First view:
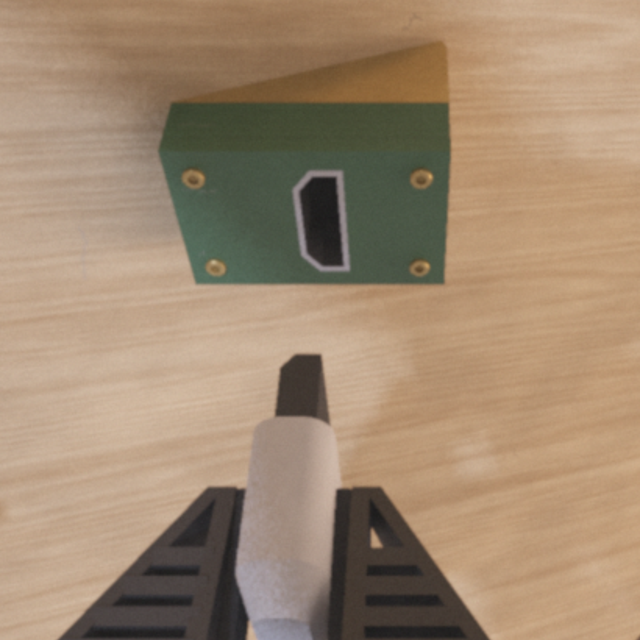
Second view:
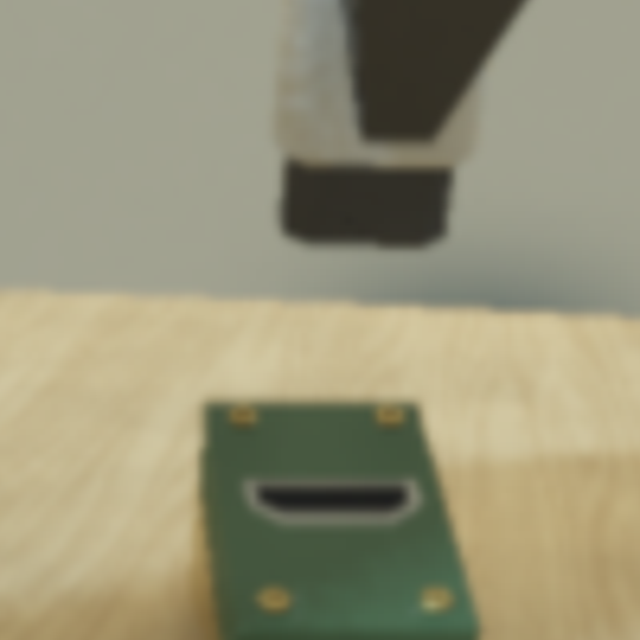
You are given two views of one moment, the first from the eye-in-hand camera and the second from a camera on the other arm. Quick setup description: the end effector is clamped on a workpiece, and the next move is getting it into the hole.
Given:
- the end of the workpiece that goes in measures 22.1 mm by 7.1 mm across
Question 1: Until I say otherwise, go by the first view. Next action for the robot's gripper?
It's lined up and straight, so slide it straight in.
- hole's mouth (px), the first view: (321, 223)
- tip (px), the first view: (306, 396)
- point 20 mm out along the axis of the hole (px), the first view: (315, 295)
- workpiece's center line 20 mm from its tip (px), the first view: (297, 496)
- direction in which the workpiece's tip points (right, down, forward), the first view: [0.00, -0.82, 0.57]
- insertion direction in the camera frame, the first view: [0.00, -0.82, 0.57]
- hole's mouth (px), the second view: (334, 499)
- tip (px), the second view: (363, 235)
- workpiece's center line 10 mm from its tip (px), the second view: (371, 169)
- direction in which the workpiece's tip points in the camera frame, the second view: [-0.06, 0.81, 0.59]
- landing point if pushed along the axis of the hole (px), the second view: (332, 499)
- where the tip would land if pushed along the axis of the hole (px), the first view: (321, 222)
